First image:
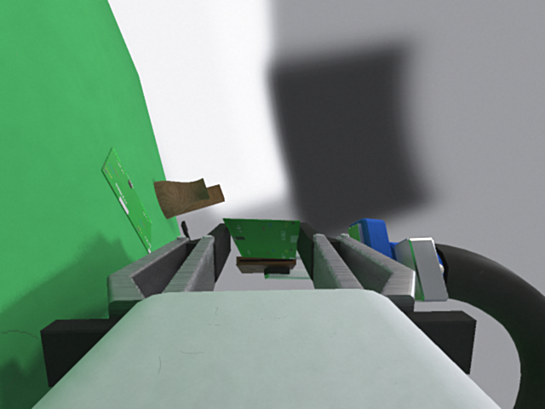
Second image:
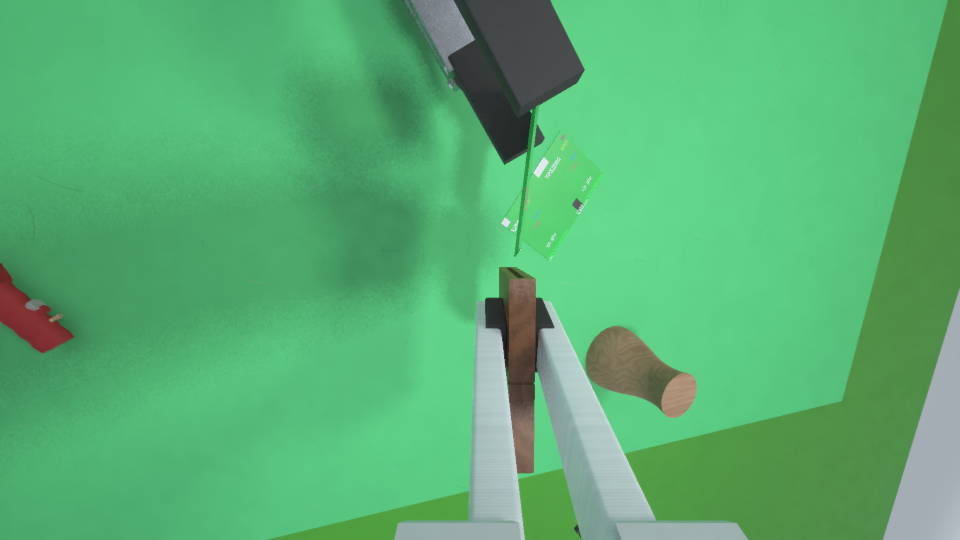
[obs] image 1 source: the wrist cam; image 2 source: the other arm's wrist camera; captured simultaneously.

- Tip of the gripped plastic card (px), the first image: (268, 257)
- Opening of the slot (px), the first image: (266, 260)
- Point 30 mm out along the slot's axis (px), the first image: (266, 254)
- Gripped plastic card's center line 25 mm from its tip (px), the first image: (266, 249)
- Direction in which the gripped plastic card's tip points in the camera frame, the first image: [0.05, 0.48, 0.88]
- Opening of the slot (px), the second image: (513, 271)
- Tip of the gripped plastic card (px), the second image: (517, 253)
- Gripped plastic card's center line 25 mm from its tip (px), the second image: (524, 194)
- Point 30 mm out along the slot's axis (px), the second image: (513, 200)
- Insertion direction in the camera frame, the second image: [0.00, 1.00, 0.07]
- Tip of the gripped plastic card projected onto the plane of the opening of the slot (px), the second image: (516, 271)
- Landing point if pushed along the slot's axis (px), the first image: (268, 259)

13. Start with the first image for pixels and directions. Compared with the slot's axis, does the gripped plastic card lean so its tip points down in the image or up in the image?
Down

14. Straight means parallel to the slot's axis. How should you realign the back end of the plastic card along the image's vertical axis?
Tilt it down

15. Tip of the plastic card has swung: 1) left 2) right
2

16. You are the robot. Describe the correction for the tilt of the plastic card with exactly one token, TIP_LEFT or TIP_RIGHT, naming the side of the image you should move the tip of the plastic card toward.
TIP_LEFT

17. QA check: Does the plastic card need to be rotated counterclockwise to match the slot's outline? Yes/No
Yes

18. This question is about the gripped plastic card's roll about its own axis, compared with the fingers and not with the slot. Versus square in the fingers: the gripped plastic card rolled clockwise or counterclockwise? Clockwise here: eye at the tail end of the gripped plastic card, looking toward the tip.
Clockwise

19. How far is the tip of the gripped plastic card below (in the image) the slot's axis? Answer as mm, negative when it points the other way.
-1.3

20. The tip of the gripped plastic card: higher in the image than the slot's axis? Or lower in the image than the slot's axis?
Higher

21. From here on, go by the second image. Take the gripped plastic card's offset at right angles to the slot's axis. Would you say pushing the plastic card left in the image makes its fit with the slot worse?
No

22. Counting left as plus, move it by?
1.5 mm

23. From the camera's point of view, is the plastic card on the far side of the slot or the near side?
The near side
